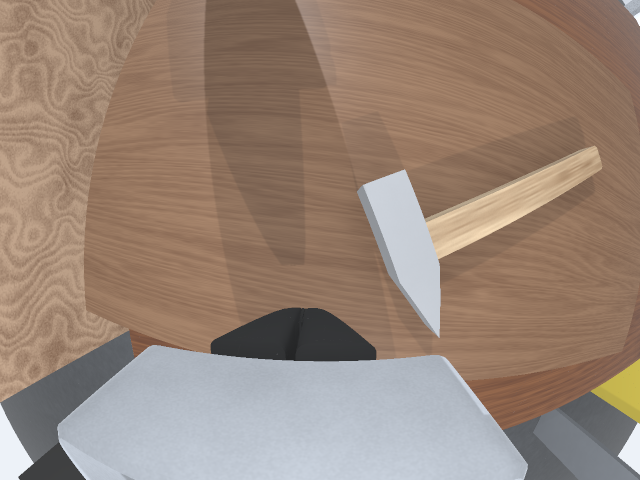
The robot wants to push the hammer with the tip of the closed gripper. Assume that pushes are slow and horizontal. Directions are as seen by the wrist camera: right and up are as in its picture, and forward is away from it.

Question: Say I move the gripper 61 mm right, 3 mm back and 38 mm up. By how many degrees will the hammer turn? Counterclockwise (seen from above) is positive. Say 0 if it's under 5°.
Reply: 0
